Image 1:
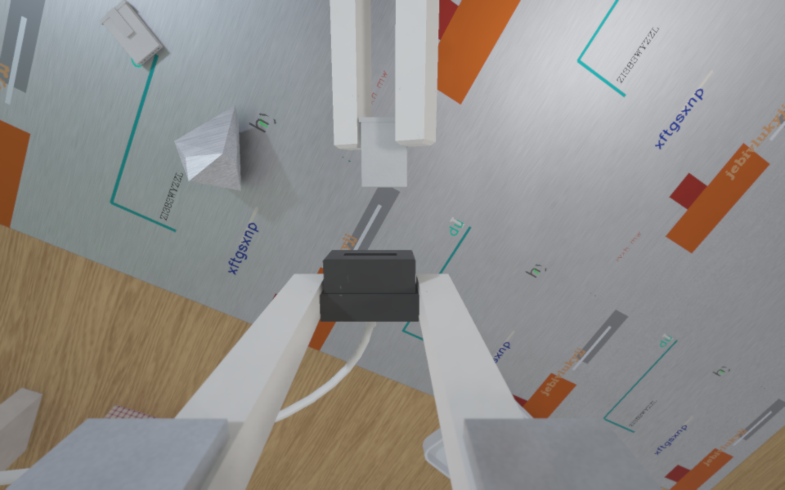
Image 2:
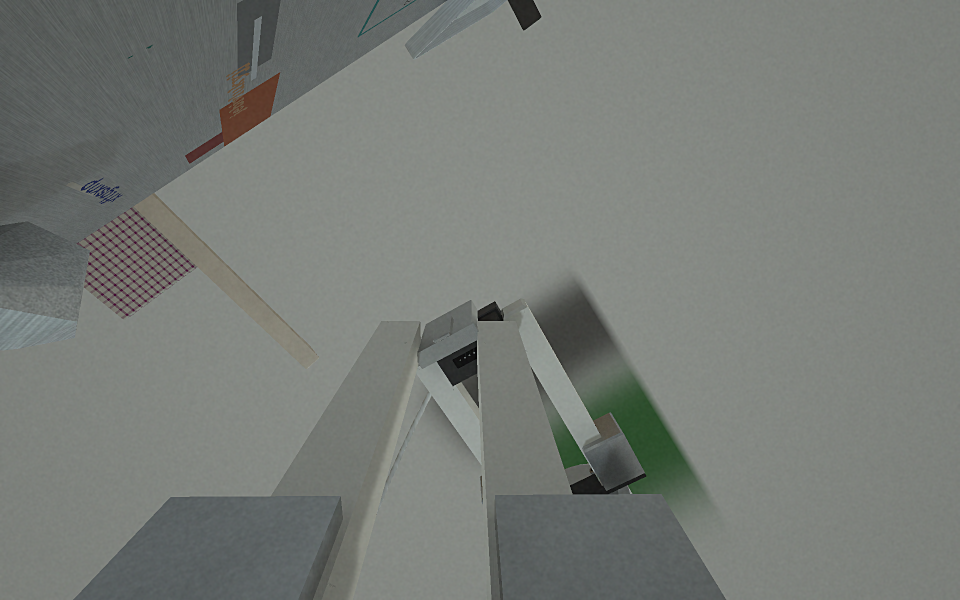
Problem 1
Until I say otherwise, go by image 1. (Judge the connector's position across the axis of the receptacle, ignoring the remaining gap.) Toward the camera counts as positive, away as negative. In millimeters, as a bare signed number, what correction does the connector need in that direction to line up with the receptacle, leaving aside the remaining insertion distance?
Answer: 27
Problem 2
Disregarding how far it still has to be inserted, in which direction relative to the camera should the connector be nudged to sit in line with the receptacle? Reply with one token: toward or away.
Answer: toward
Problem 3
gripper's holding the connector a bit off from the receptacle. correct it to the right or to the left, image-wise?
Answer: to the left
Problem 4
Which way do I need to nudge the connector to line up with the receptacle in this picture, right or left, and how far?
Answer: Left, 6 mm
